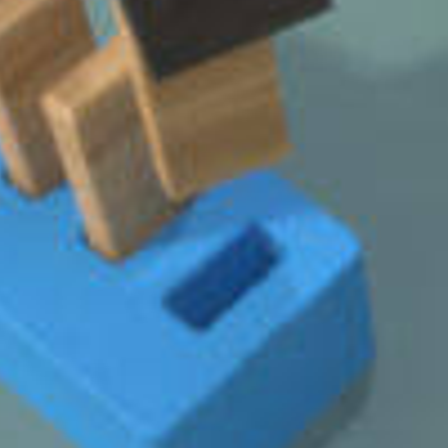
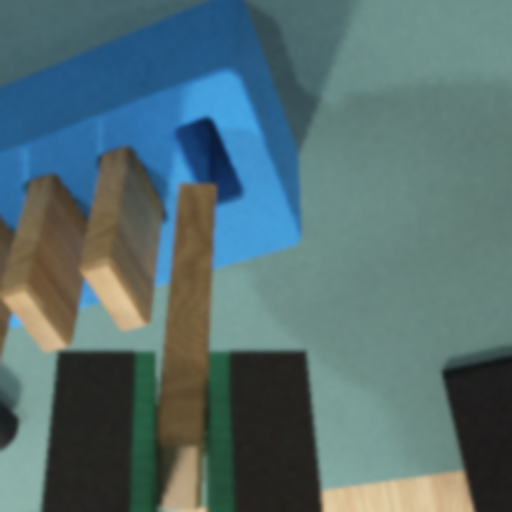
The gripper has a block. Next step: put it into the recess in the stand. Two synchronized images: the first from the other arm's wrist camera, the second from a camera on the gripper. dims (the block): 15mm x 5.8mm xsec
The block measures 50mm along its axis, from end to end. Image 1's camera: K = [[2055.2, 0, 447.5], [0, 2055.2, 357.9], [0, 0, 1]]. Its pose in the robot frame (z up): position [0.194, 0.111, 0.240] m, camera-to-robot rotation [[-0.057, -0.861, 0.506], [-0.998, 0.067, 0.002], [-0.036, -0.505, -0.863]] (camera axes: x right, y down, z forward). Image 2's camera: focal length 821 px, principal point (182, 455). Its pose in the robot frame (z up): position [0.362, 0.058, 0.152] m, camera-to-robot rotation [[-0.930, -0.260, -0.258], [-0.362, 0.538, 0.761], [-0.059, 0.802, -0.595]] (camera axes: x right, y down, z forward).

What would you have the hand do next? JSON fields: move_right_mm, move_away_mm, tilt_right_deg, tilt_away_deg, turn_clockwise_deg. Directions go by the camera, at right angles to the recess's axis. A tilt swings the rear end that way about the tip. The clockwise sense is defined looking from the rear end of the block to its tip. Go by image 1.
{"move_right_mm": -2.7, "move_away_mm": -1.9, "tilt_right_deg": 0, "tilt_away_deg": 0, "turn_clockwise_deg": -24}

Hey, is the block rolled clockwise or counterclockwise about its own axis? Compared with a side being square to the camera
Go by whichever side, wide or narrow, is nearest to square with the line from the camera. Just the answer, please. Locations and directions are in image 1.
Counterclockwise

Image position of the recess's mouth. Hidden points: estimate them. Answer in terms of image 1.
(227, 274)

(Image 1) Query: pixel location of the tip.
(225, 164)

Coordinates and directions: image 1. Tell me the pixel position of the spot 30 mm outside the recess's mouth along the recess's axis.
(193, 129)

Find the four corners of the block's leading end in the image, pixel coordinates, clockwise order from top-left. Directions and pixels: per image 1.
(164, 171), (271, 131), (285, 157), (177, 199)

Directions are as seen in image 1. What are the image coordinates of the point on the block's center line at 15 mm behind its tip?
(208, 85)

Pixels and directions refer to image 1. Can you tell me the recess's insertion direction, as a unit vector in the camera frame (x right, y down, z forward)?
[0.04, 0.50, 0.86]

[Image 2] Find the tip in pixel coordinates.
(196, 221)

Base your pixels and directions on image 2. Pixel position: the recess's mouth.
(209, 163)

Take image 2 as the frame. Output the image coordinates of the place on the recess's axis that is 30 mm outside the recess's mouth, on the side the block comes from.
(202, 279)

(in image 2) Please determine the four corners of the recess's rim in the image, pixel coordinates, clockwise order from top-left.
(171, 130), (211, 116), (245, 194), (208, 206)

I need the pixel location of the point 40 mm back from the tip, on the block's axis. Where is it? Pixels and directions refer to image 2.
(183, 417)

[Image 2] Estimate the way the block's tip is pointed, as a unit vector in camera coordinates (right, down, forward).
[0.05, -0.80, 0.60]

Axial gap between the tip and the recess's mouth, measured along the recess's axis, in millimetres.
19.8 mm

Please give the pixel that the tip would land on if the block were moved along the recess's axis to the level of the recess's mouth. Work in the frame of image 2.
(202, 148)

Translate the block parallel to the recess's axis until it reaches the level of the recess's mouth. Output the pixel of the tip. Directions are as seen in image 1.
(245, 257)
